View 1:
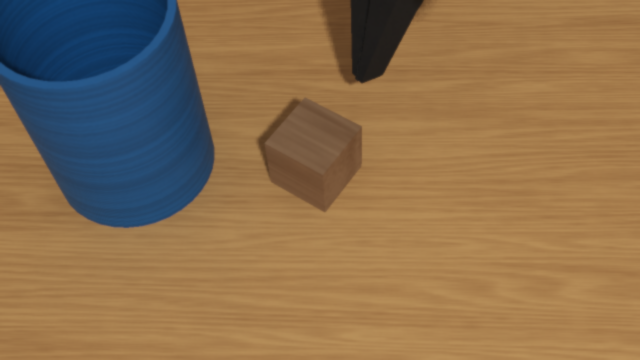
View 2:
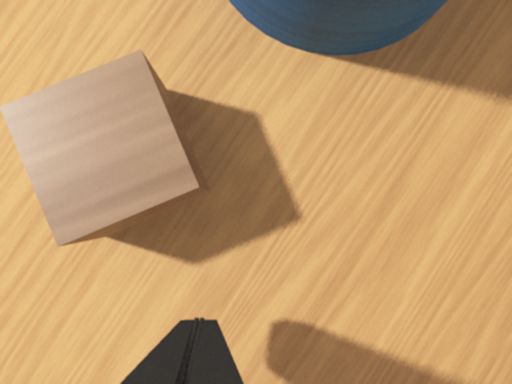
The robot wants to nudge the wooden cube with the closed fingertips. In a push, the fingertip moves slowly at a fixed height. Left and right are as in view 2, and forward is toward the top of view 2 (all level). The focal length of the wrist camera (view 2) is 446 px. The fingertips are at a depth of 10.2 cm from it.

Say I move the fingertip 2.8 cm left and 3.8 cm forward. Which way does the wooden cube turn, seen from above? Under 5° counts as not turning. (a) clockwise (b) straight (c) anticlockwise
a

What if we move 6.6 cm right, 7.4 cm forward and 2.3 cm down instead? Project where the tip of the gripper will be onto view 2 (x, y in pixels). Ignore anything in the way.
(438, 59)
